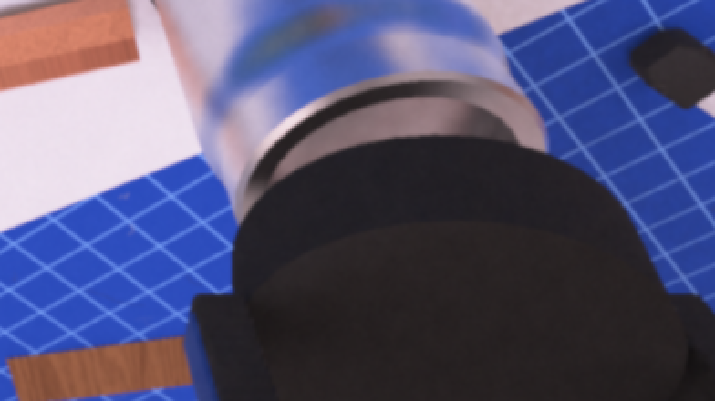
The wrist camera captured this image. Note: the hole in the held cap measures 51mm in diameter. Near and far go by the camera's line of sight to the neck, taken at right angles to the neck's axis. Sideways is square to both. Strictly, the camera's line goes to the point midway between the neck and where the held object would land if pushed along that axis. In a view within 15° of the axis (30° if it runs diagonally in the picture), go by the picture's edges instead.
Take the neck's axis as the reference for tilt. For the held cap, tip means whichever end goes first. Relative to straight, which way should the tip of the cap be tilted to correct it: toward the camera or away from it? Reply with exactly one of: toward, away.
toward
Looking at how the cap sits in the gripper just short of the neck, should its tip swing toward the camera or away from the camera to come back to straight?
Its tip should swing 7° toward the camera.
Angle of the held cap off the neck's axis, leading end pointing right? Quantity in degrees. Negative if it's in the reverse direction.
10
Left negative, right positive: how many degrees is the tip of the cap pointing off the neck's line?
10°
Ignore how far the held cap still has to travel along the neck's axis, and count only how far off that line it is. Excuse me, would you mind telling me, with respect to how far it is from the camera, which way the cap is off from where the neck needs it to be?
Too near the camera
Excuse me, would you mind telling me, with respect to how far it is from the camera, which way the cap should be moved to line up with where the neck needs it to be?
Farther from the camera
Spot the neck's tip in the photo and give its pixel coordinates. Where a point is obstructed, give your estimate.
[390, 190]
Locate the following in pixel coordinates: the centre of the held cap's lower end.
[423, 269]
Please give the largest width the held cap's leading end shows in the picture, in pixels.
409 px
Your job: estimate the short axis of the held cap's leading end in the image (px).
246 px
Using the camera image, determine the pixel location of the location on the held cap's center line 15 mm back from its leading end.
[444, 358]
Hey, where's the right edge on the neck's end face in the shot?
[542, 134]
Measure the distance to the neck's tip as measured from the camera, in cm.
17.4 cm
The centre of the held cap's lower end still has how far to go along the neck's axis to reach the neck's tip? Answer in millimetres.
18 mm
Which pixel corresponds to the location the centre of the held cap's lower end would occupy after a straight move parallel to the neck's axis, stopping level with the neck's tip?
[377, 177]
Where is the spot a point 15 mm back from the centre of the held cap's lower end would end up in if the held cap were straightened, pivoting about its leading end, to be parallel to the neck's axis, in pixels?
[469, 360]
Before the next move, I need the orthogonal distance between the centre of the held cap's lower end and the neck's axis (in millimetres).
4 mm
